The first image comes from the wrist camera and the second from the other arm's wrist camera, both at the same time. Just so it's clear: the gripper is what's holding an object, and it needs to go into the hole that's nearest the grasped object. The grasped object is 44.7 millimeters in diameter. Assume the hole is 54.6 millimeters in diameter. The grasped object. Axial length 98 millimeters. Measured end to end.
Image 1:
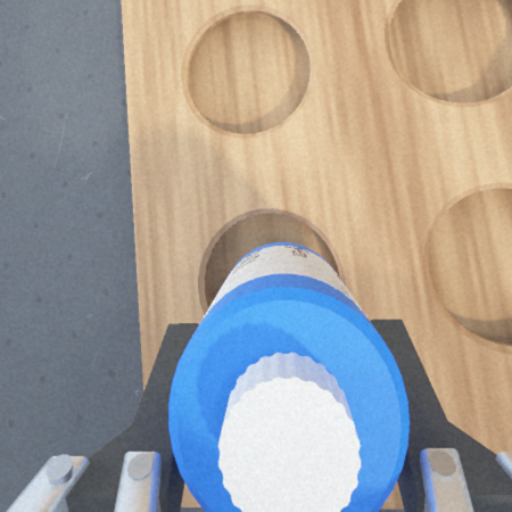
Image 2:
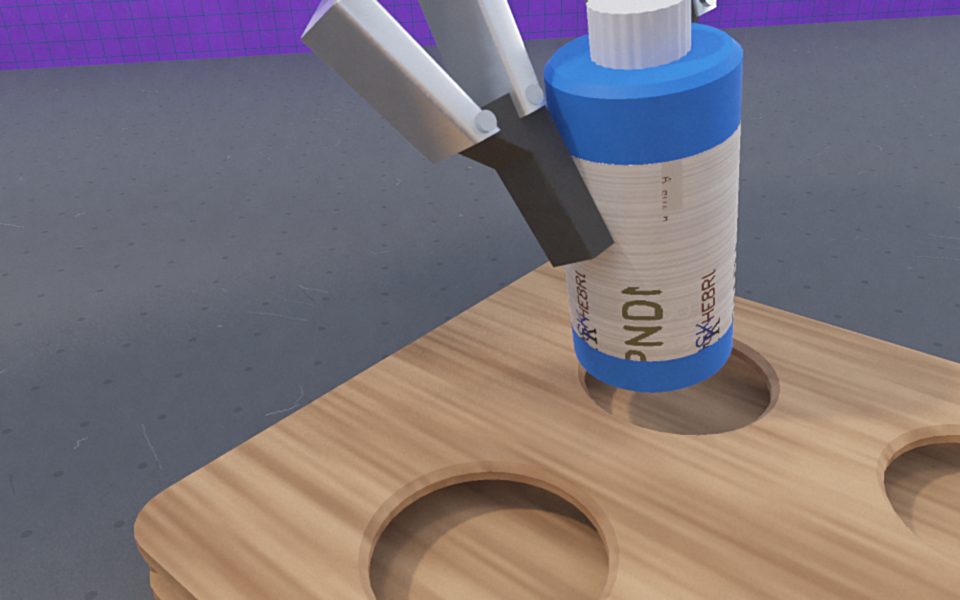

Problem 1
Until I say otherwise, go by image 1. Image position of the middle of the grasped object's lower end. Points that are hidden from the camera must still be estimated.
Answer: (283, 305)

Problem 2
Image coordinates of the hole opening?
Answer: (269, 285)

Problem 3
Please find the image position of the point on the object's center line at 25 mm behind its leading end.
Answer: (284, 325)

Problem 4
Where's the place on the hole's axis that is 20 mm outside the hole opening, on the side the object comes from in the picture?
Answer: (258, 296)

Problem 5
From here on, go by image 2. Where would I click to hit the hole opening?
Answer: (676, 373)

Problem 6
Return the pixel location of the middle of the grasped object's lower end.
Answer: (651, 344)

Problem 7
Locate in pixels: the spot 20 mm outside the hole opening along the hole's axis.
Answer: (682, 315)

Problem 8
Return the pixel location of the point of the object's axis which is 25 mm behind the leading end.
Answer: (648, 273)

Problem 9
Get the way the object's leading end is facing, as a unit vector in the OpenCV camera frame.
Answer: [0.15, 0.80, 0.57]

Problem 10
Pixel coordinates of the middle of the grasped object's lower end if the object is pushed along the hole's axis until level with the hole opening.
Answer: (648, 377)

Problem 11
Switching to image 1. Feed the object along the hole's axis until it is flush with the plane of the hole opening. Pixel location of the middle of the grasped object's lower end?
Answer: (288, 298)

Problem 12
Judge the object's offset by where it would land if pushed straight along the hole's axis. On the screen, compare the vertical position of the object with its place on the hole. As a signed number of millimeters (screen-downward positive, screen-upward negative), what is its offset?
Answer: +4.6 mm

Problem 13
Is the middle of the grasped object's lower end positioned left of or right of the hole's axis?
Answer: Right

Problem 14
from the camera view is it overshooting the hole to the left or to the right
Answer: to the right

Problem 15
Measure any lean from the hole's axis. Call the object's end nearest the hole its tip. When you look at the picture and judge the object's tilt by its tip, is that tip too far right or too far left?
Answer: The tip is too far left.

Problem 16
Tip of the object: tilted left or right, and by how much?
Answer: Left by 10°
